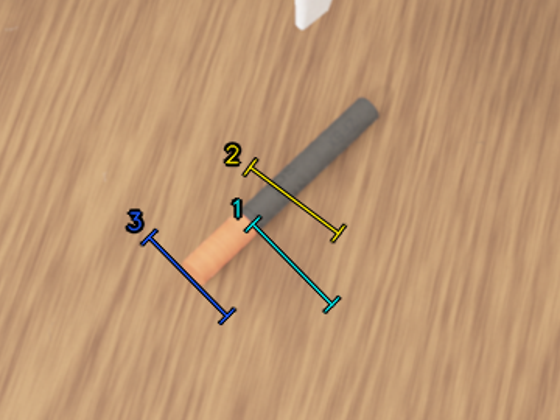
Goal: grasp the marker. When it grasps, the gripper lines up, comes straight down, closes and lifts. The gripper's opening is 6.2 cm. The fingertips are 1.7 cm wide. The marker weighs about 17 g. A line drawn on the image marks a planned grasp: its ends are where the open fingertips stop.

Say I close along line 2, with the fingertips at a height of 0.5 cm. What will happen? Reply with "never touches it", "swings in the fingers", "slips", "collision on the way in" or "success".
success
